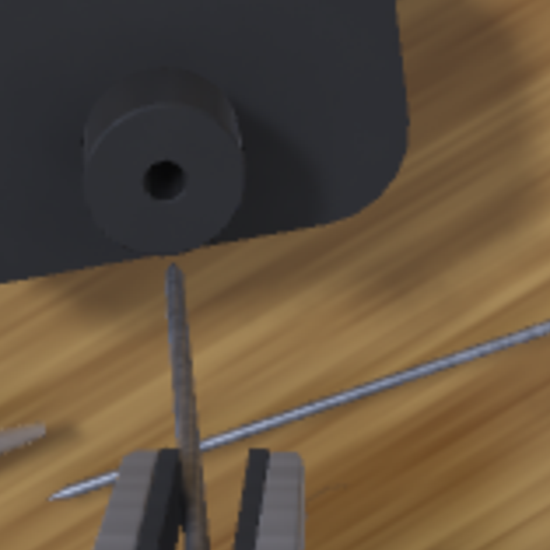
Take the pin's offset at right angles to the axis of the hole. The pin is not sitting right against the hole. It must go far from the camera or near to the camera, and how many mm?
Near to the camera, by 0.8 mm.
